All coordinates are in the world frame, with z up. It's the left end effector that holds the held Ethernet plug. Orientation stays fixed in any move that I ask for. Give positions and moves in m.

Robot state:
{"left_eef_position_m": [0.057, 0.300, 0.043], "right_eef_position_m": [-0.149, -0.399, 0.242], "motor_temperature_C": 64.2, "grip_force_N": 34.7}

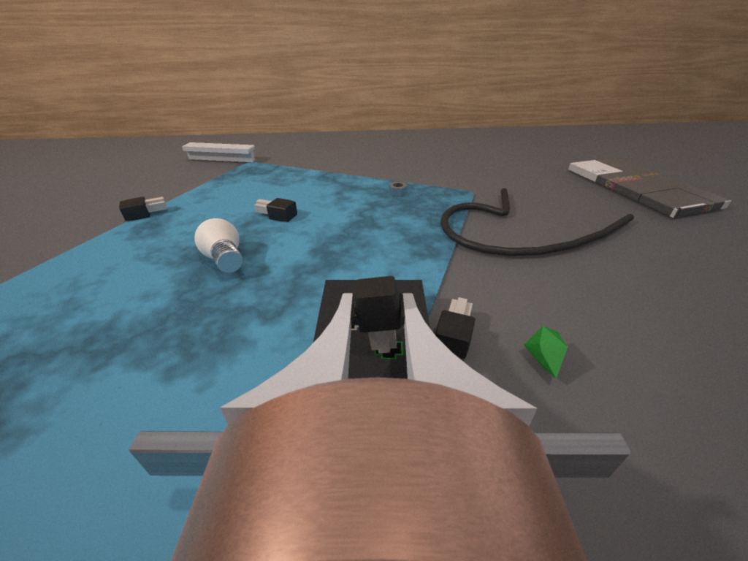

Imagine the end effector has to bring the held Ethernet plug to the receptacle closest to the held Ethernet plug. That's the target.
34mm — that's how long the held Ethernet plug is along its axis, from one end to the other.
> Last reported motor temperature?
64.2 C
